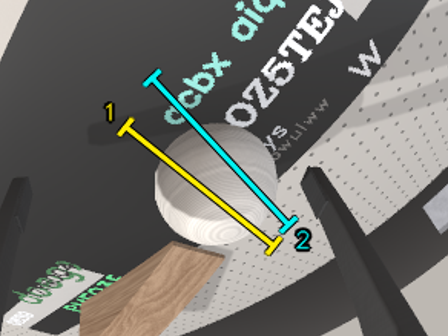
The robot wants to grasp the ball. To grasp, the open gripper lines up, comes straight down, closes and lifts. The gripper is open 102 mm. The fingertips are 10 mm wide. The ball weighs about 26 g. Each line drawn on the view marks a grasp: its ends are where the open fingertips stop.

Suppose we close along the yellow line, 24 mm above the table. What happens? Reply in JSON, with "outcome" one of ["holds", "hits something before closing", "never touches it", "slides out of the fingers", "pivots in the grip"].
{"outcome": "holds"}
